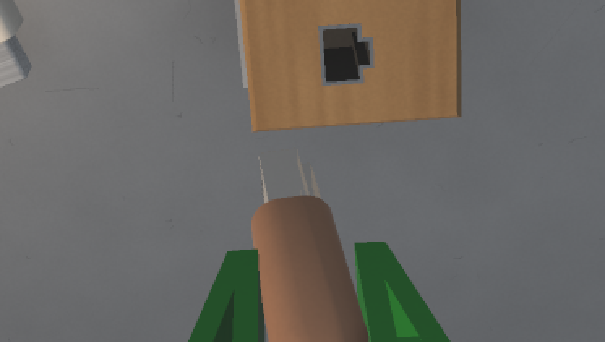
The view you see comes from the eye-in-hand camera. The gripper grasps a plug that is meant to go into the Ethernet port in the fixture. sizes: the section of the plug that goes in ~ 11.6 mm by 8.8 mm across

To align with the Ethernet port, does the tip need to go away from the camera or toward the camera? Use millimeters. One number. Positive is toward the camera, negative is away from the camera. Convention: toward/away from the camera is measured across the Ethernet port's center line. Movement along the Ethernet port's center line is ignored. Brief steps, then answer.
Tip at (279, 178), Ethernet port at (341, 54)
Gap along the axis ≈ 31.6 mm
Pushed straight in, it lands at (275, 88)
Its miss has a component of 25.8 px away from the camera
Scale that way ≈ 4.36 px/mm
Offset = 25.8 / 4.36 = 5.9 mm
Final answer: 5.9

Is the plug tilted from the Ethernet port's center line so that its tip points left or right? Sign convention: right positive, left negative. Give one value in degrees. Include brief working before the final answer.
Tip at (279, 178)
30 mm back along its center line: (307, 299)
If it were straight, that would be at (286, 300)
The difference has a component of 21.5 px right
At about 6.97 px/mm, that's 21.5 / 6.97 = 3.1 mm
Its back end leans asin(3.1 / 30) = 6° that way, so its tip points left
Final answer: -6
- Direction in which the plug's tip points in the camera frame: [-0.08, -0.36, 0.93]
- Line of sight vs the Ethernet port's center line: 28°
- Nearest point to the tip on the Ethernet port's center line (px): (358, 140)
